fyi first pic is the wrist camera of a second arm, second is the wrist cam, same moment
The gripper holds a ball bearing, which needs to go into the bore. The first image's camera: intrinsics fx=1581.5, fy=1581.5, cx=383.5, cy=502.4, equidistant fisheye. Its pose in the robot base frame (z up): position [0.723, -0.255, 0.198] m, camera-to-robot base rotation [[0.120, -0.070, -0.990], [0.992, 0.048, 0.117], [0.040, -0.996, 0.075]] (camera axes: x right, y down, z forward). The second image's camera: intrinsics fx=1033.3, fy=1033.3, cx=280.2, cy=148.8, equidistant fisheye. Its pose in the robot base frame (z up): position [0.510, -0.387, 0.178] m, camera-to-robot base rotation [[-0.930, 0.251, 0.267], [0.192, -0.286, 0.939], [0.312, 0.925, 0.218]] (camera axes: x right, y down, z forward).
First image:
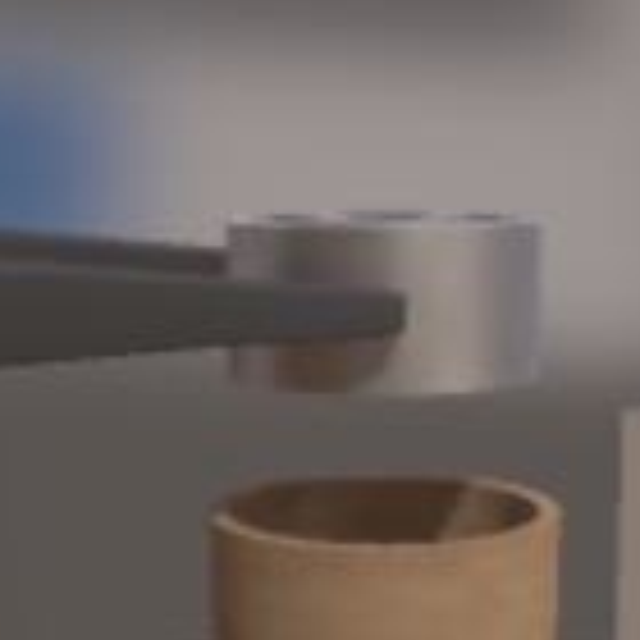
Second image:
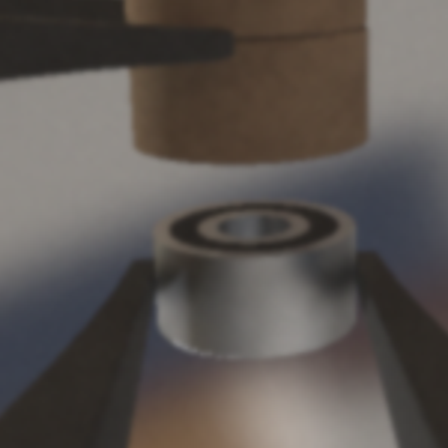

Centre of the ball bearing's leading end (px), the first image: (383,372)
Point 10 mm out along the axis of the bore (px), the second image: (252,199)
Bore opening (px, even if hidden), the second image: (250,138)
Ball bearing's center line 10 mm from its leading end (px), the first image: (383,276)
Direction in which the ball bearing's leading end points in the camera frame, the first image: [0.00, 0.98, 0.21]
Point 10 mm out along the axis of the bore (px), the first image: (384,414)
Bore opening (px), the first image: (384,507)
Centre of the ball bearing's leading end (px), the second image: (253,225)
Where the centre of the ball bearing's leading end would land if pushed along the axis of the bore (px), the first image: (383,507)
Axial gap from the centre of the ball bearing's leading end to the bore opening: 14.4 mm
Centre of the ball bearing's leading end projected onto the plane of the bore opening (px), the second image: (250,138)
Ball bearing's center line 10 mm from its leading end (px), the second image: (255,284)
